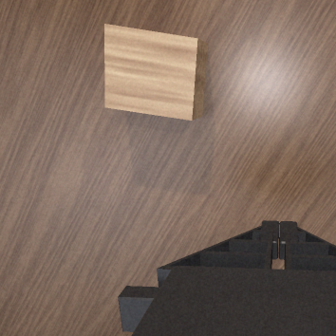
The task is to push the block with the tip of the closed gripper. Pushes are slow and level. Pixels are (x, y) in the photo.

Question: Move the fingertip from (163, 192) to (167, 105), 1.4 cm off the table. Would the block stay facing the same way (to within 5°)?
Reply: No

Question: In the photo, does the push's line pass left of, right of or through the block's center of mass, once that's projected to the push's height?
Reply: Right of it

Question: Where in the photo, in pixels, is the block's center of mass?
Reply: (158, 74)

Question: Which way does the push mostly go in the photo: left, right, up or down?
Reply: up
